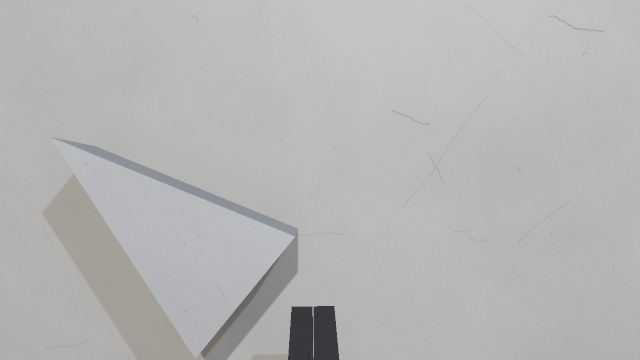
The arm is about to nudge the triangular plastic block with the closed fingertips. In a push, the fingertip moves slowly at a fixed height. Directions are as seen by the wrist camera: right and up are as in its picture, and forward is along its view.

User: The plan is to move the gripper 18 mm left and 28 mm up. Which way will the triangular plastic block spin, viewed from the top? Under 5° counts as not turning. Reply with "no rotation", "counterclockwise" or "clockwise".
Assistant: counterclockwise

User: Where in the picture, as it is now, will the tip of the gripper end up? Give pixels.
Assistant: [250, 242]

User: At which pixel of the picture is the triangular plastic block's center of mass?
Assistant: [193, 238]

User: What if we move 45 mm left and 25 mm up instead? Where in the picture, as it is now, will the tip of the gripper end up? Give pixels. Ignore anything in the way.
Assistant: [149, 252]

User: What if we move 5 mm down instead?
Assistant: [313, 359]
